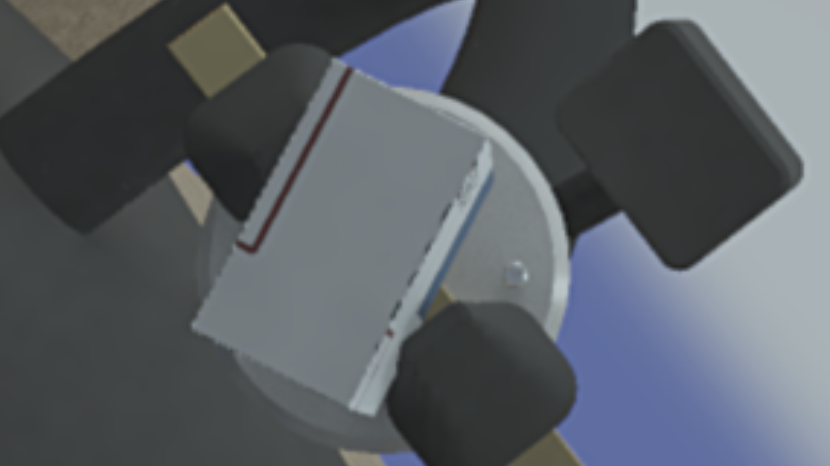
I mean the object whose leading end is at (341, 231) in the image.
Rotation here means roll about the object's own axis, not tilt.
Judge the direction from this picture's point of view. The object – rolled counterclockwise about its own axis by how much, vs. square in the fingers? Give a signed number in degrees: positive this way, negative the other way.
25

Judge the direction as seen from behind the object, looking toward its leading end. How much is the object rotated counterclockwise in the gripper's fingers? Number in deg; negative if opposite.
-25
